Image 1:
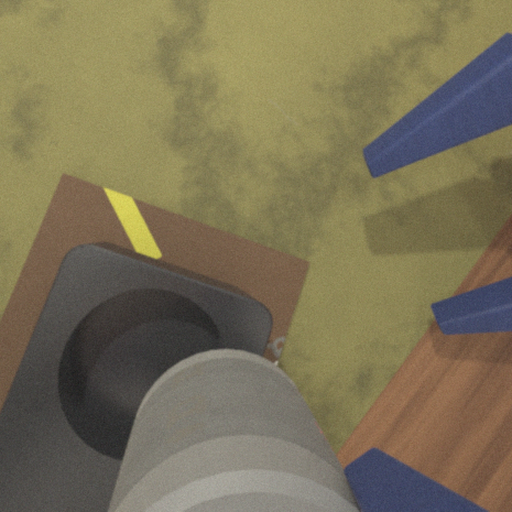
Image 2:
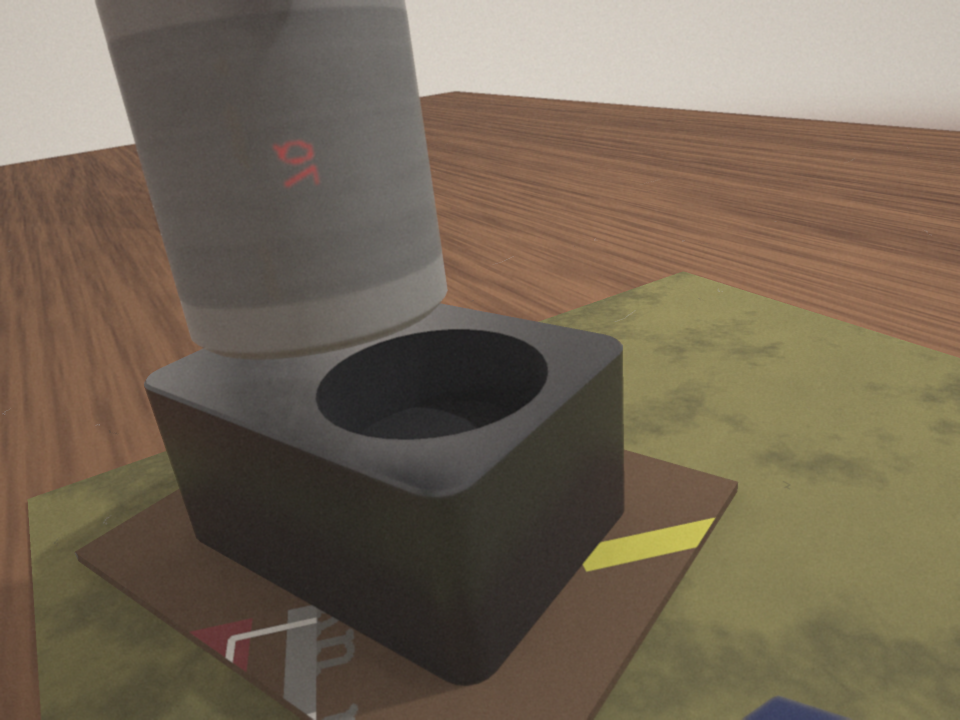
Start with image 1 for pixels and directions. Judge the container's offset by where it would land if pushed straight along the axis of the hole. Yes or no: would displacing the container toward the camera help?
Yes

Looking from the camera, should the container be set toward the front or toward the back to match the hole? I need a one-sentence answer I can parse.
It should be set toward the front.

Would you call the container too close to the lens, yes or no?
No

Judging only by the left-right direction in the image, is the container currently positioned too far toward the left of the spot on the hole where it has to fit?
No

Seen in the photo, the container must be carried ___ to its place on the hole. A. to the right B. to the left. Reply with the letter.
B

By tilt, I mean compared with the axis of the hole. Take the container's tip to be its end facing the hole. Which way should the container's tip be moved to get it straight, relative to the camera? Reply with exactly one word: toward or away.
away

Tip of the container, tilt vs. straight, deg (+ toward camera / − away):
2°

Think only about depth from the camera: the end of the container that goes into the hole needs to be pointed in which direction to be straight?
Away from the camera

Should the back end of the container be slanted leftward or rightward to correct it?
It should be slanted rightward.

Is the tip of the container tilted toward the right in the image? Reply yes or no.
yes
